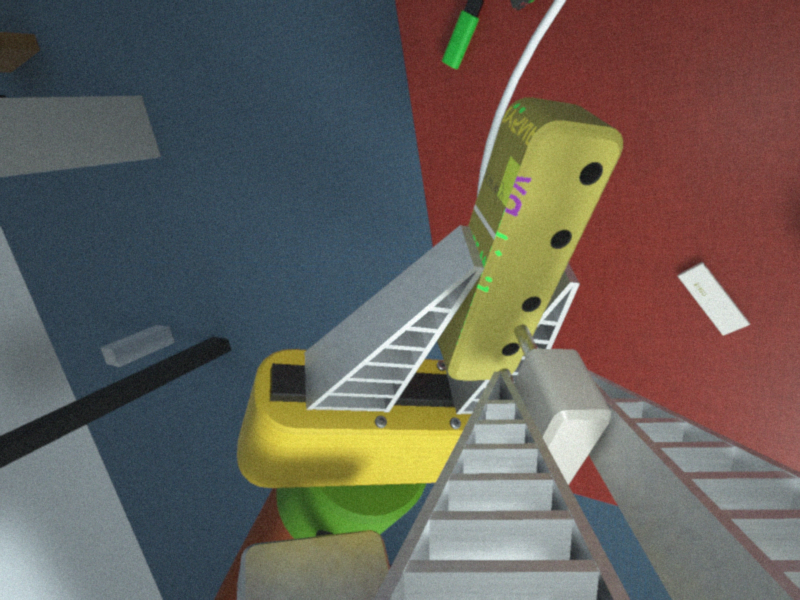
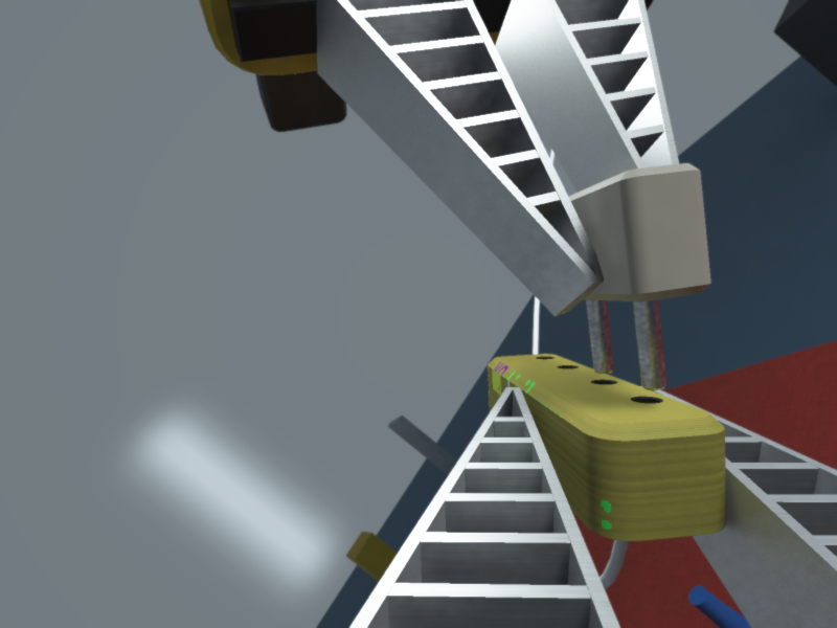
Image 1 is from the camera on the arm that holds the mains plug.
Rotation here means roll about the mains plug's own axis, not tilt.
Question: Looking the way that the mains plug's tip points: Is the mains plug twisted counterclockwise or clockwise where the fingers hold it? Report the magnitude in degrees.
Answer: clockwise, 10 degrees
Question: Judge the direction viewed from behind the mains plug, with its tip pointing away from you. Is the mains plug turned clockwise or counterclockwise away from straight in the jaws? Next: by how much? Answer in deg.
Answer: clockwise, 10 degrees
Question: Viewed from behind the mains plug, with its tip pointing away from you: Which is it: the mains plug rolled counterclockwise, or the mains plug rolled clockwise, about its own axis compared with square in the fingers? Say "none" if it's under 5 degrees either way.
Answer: clockwise
